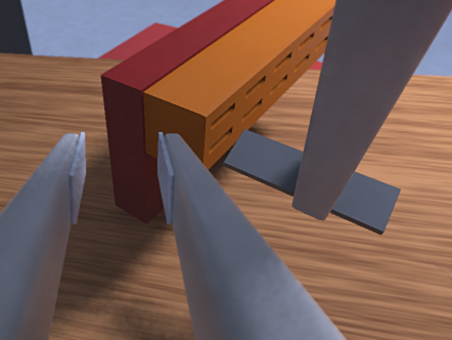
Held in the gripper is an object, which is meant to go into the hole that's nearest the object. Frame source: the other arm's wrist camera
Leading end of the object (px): (234, 147)
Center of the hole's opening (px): (221, 140)
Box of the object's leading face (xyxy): [223, 128, 244, 166]
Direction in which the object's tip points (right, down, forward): [-0.80, -0.37, 0.47]
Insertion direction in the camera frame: [-0.75, -0.36, 0.55]
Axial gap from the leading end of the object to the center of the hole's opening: 10 mm
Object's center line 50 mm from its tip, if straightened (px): (333, 188)
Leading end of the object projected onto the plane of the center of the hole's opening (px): (217, 140)

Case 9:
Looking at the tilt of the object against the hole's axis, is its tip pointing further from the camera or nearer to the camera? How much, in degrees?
Nearer, 6 degrees

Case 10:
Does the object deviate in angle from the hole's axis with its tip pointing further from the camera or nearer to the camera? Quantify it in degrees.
Nearer, 6 degrees

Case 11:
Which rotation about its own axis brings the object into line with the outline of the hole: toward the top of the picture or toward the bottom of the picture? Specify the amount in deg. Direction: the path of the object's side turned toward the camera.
Up, 17 degrees

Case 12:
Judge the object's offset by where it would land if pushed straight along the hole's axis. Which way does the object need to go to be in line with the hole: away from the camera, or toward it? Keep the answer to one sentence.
It needs to go away from the camera.

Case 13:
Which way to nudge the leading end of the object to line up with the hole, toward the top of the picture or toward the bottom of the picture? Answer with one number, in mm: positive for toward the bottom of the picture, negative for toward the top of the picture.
-1

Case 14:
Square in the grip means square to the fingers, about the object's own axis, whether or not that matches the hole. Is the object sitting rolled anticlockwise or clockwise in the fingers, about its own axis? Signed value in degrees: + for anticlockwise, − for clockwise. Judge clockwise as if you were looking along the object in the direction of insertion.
18
